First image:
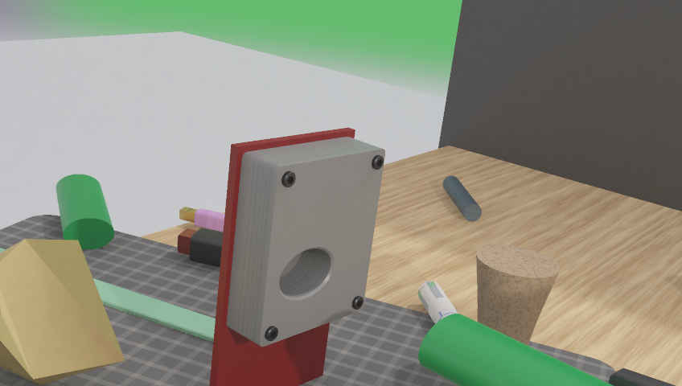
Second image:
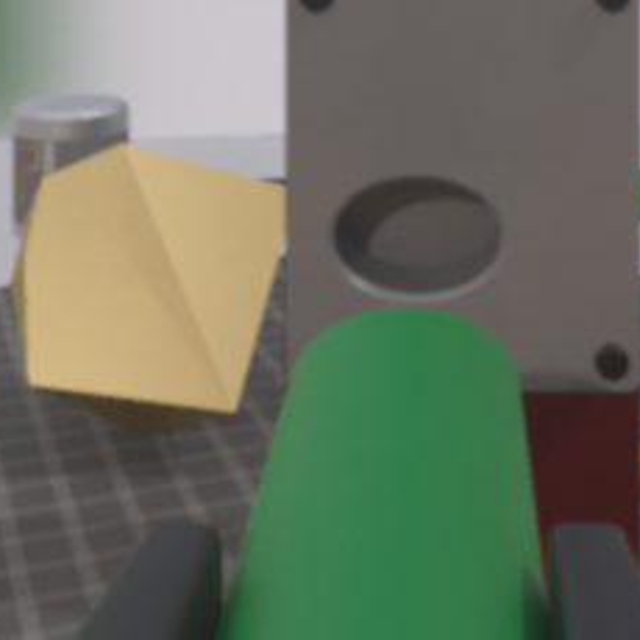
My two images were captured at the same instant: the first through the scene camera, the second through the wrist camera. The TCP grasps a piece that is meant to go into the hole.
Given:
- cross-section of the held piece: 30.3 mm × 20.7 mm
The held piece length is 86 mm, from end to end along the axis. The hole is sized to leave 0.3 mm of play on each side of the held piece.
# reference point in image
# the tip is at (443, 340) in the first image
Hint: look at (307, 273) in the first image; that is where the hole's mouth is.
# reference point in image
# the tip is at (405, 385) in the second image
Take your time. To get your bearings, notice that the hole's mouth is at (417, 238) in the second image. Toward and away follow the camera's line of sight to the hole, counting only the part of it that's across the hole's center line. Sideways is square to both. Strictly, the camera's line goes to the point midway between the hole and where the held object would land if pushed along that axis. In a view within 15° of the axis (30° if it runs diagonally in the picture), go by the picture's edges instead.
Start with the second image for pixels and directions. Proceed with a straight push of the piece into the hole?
Yes. It's lined up and straight, so slide it straight in.
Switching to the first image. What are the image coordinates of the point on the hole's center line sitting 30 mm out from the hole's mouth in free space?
(360, 300)
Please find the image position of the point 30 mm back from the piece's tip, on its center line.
(512, 375)
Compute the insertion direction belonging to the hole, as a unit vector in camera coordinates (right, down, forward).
[-0.73, -0.30, 0.62]
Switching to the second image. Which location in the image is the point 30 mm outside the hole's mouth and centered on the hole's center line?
(412, 290)
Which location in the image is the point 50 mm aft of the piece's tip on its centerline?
(388, 578)
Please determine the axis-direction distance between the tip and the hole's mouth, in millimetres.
71 mm
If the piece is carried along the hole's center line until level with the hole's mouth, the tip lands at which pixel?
(417, 237)
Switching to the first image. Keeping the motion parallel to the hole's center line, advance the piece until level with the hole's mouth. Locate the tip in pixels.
(307, 273)
